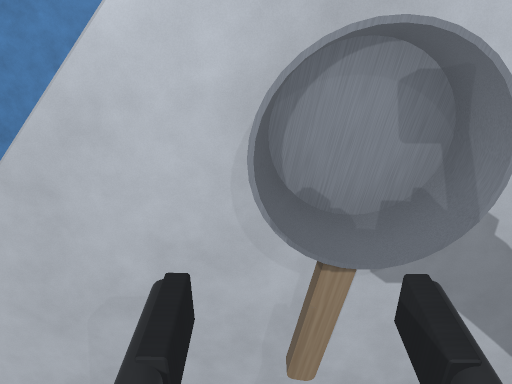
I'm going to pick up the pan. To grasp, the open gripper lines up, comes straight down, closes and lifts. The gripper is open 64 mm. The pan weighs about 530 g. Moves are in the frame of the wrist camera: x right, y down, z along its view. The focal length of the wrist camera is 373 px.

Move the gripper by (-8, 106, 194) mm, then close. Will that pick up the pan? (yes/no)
no

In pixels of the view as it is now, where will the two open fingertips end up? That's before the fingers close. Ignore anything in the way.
(223, 358) and (299, 359)

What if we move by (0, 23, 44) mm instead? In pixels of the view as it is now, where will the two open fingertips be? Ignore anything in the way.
(210, 322) and (359, 323)

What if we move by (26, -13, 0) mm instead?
(275, 255) and (481, 256)

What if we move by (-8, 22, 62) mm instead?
(196, 306) and (330, 307)

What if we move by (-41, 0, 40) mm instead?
(111, 270) and (263, 271)

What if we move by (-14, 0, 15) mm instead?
(160, 285) and (341, 286)

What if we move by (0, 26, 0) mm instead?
(192, 380) and (398, 382)

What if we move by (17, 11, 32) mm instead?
(247, 302) and (409, 303)

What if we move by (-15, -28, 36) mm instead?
(169, 203) and (326, 204)
